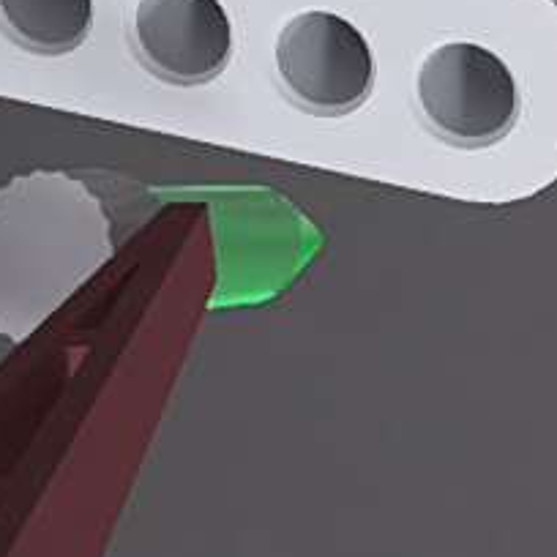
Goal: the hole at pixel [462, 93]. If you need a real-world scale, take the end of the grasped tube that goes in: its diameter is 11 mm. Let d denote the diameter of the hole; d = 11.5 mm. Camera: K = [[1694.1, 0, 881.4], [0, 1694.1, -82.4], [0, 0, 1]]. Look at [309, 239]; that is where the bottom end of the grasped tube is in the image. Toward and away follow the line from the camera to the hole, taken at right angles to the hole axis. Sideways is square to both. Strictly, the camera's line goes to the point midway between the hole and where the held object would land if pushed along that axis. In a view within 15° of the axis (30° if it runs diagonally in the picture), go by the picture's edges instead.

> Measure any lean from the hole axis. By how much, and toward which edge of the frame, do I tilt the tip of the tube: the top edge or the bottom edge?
22° toward the top edge

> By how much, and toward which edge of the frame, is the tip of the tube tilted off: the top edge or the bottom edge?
22° toward the bottom edge

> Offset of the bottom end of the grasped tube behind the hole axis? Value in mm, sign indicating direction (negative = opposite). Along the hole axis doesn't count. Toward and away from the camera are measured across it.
9.9

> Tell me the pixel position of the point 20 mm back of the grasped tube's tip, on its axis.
[182, 247]

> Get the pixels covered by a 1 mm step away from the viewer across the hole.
7.8

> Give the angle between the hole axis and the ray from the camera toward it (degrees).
31

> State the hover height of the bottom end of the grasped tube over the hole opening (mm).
24.1

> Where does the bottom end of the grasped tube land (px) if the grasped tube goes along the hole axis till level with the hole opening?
[406, 144]

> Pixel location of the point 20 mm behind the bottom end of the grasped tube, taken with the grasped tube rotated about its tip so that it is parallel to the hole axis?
[207, 340]

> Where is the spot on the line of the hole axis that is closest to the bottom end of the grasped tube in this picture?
[372, 183]
